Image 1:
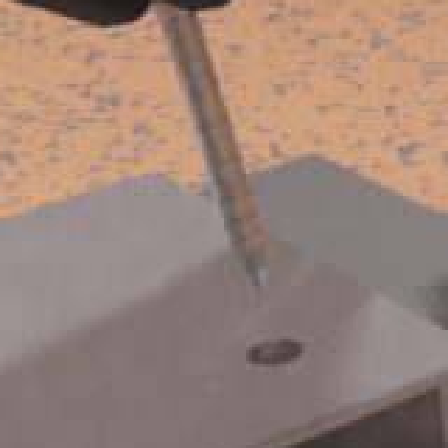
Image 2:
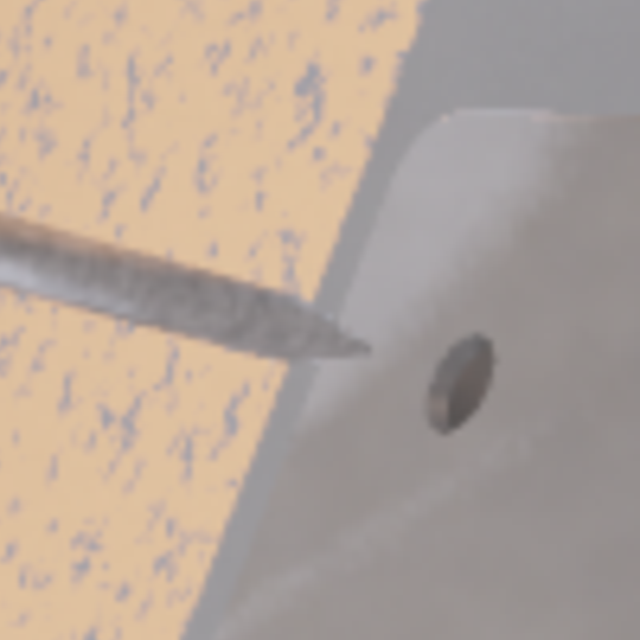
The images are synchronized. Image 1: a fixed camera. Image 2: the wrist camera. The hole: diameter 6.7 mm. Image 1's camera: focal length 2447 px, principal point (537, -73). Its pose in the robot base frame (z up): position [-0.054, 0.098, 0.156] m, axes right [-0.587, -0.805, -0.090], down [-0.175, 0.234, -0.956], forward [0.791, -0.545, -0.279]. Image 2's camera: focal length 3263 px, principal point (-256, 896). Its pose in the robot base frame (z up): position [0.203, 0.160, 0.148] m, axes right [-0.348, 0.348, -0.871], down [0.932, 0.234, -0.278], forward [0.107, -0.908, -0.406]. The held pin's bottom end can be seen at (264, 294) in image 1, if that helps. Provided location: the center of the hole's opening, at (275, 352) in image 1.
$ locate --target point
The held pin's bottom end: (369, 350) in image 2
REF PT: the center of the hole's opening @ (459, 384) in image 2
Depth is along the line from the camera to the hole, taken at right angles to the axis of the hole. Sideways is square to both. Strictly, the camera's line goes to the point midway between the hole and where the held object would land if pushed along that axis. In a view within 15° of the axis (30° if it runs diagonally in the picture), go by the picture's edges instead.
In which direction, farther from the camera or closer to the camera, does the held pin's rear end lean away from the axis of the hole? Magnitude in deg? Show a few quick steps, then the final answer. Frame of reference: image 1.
If it were straight, the held pin would be seen about 66° from end-on
It's seen about 70° from end-on
Its rear end leans 70 - 66 = 4° farther from the camera, so its tip points closer to the camera
Answer: 4 degrees farther

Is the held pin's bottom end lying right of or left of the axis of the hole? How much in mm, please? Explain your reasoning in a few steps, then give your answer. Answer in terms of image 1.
Tip at (264, 294), hole at (275, 352)
Gap along the axis ≈ 7.3 mm
Pushed straight in, it lands at (271, 351)
Its miss has a component of 3.9 px left
Scale that way ≈ 8.7 px/mm
Offset = 3.9 / 8.7 = 0.4 mm
Answer: 0.4 mm left

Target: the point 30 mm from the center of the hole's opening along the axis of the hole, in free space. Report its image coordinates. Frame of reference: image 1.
(243, 110)

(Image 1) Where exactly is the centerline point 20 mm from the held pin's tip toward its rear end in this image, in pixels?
(214, 134)

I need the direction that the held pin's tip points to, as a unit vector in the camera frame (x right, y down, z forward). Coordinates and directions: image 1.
[0.25, 0.94, 0.23]

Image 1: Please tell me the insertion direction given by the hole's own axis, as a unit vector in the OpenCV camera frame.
[0.09, 0.96, 0.28]

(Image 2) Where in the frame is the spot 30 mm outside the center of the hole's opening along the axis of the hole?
(68, 212)

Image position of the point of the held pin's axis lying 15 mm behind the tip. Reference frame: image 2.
(177, 298)

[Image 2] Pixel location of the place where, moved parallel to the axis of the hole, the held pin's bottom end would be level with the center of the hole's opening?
(460, 390)

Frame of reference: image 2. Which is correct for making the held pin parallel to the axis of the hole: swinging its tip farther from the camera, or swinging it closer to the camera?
closer

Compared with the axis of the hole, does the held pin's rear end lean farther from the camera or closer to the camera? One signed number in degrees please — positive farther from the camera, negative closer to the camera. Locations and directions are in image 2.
-7
